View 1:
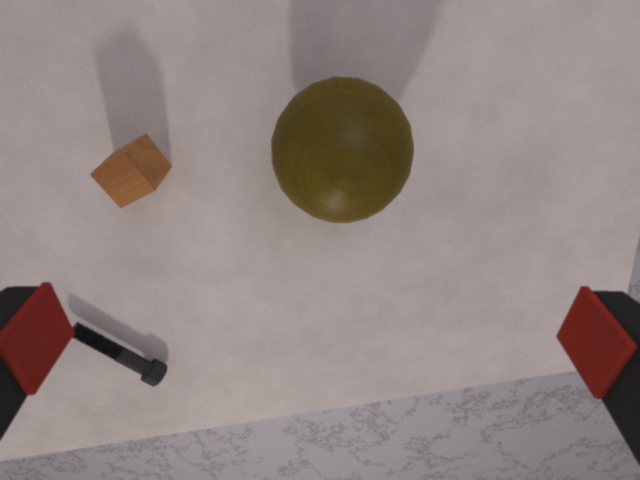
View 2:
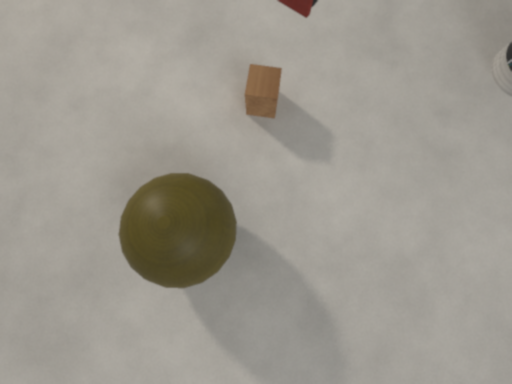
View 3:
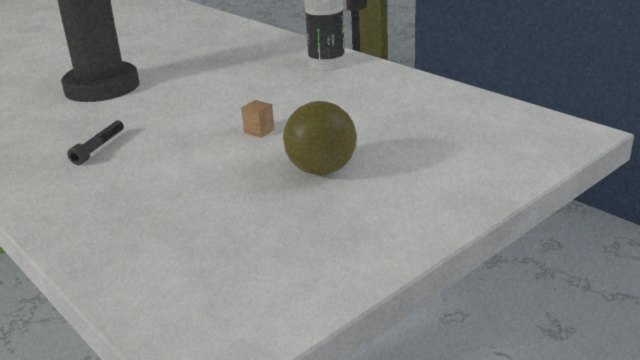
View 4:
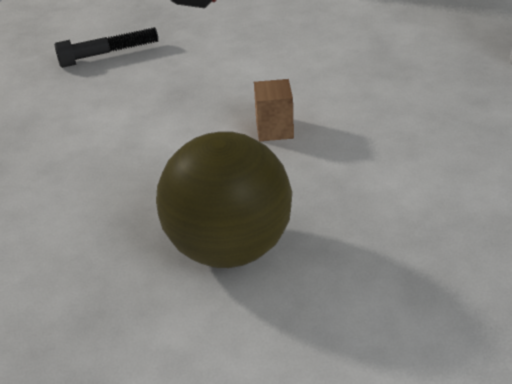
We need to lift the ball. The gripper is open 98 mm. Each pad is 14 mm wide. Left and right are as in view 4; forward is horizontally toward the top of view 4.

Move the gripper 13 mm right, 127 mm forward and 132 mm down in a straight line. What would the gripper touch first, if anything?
Nothing
